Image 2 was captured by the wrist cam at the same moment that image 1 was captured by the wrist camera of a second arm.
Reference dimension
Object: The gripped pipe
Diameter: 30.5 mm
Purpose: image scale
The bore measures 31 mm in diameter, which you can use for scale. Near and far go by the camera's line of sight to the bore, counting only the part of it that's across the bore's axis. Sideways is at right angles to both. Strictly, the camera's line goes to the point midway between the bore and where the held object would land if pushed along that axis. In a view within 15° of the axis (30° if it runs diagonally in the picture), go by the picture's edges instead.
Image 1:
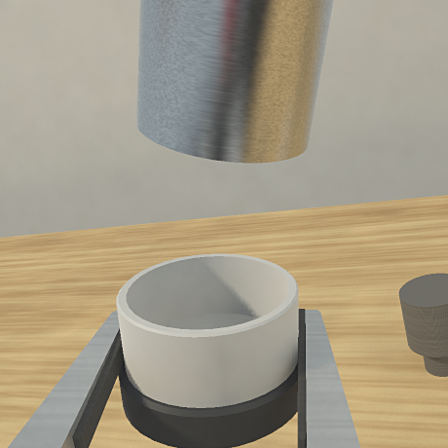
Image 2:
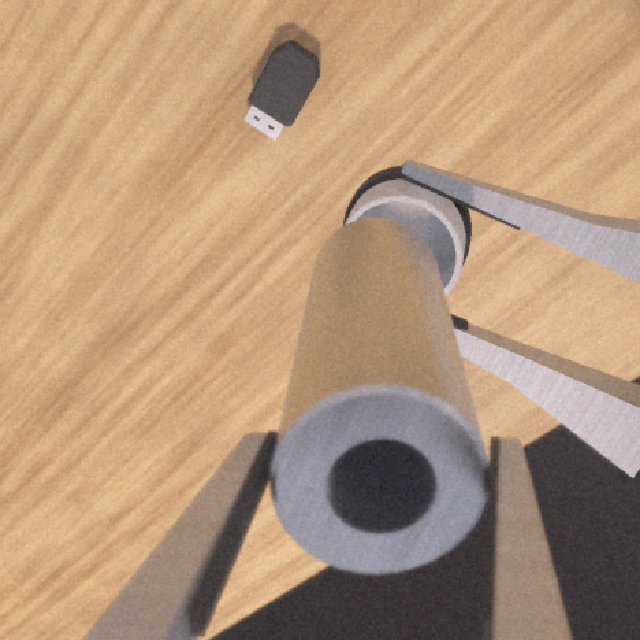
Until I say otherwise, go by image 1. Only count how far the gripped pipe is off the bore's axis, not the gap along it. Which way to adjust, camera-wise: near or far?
Near.

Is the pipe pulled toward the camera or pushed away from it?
pushed

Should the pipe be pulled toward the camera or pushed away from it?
pulled

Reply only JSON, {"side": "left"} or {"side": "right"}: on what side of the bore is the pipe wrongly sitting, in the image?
{"side": "right"}

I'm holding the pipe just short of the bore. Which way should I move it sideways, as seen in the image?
Left.

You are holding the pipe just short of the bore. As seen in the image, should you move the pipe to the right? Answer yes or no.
No

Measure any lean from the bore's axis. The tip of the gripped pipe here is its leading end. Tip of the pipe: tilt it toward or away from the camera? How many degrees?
Toward, 7°

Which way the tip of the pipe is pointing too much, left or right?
It points too much to the left.

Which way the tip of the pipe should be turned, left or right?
It should be turned to the right.
